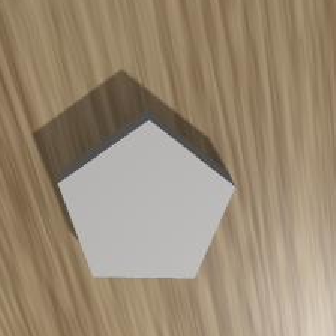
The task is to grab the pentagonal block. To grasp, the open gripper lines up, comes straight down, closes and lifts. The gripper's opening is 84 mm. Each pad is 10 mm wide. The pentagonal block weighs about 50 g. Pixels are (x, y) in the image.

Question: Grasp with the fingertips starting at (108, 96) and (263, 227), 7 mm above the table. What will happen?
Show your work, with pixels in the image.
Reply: Way in: clear.
The fingers overlap it by 11 mm from their tips.
Width at the pads: 49 mm
Once gripped, the pads press on it about 20° from head-on.
Weight: about 50 g
Center of mass: (145, 203), 23 mm horizontally from the middle of where it's gripped
The pads can hold that.
Answer: It's held firmly, and lifts cleanly.
